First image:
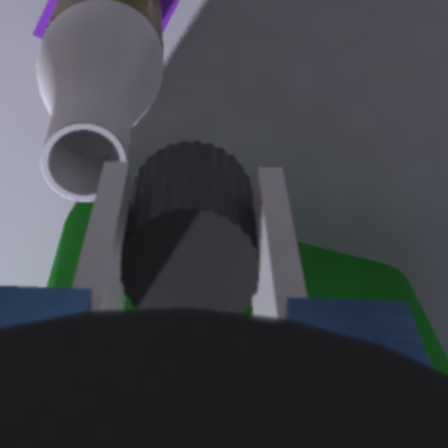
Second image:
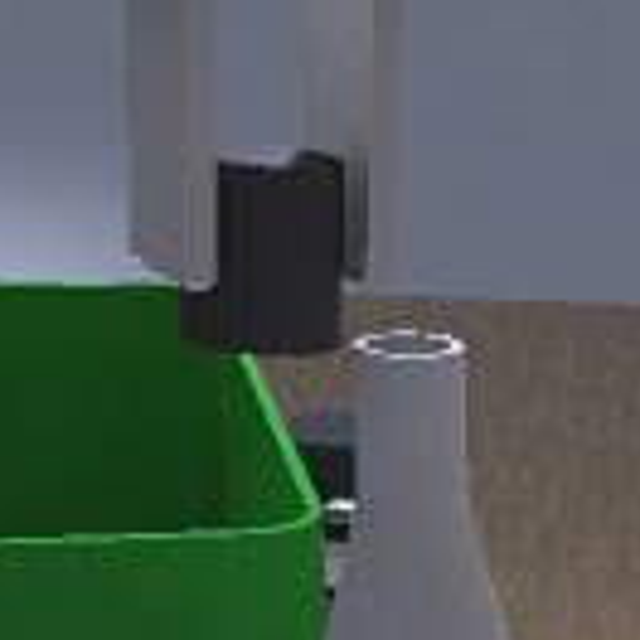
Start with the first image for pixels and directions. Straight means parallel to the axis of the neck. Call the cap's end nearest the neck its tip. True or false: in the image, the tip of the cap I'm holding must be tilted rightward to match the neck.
False

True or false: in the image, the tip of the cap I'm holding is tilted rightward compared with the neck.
True

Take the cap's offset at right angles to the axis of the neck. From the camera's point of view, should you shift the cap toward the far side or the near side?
The near side

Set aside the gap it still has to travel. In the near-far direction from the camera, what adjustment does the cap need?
Move it nearer the camera.

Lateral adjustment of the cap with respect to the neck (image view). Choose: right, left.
Left
